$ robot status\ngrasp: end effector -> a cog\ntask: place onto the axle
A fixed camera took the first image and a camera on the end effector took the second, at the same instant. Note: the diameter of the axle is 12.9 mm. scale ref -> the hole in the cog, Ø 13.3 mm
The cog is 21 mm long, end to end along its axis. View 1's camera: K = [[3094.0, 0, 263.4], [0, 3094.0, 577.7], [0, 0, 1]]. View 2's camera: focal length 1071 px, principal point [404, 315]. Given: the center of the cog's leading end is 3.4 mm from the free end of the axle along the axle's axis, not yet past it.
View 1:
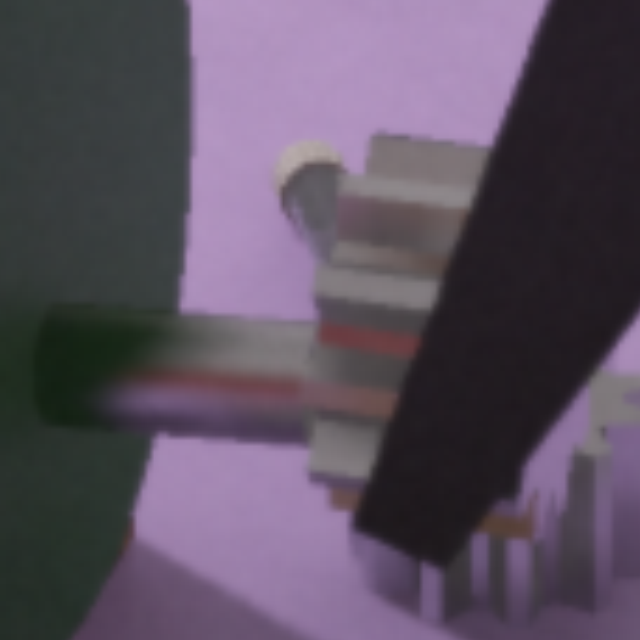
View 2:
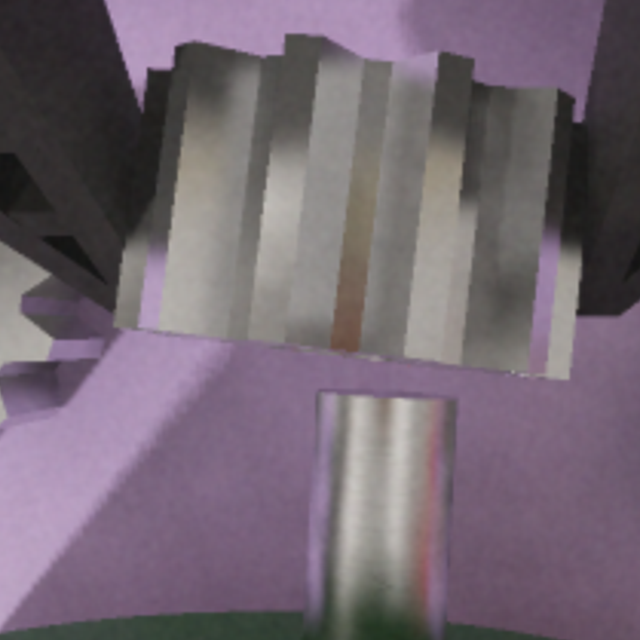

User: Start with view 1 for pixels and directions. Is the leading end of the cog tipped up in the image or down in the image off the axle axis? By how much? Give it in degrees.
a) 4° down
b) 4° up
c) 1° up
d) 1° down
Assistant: b

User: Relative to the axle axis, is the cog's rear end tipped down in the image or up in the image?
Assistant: Down

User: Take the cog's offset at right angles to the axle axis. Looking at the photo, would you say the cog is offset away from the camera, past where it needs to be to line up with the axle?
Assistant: Yes

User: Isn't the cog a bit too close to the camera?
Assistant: No

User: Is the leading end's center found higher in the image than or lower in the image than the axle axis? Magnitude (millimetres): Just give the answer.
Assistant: Higher, 6.7 mm

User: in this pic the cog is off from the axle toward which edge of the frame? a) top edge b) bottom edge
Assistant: a

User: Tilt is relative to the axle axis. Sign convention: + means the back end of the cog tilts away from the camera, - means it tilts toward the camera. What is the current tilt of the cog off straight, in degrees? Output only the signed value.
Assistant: -2
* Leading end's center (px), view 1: [359, 321]
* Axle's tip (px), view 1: [319, 385]
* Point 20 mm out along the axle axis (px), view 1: [514, 400]
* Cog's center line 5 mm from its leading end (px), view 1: [407, 328]
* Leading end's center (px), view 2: [343, 354]
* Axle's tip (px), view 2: [387, 393]
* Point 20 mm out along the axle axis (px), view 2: [399, 174]
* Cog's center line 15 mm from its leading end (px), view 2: [364, 181]
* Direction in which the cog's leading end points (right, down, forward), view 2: [-0.11, 0.99, -0.06]
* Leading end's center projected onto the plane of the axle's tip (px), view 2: [341, 394]
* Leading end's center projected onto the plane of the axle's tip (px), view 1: [326, 319]
